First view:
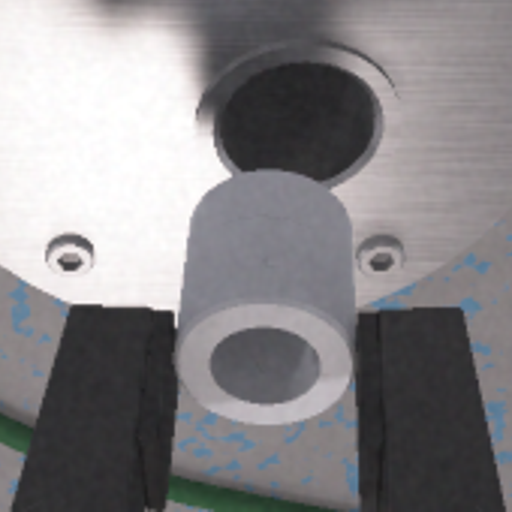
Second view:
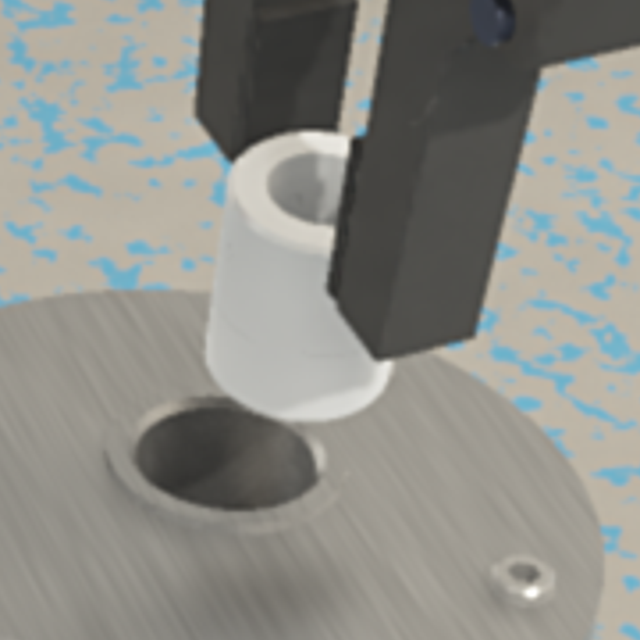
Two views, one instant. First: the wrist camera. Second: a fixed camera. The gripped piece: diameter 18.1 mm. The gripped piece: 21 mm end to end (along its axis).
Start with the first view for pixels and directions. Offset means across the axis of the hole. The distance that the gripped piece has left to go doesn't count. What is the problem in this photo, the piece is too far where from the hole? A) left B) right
A
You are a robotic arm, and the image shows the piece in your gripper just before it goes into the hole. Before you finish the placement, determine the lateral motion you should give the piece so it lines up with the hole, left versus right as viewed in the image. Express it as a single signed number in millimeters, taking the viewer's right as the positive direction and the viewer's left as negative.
+5.2 mm
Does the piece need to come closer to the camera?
Yes.
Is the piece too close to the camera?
No.
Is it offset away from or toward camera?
Away
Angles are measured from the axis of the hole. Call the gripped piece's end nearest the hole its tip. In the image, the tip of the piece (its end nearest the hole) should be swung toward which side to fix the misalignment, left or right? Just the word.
left
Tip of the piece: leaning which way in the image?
Right
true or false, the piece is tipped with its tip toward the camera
false
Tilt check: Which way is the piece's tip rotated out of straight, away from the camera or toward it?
The tip is rotated 4° away from the camera.
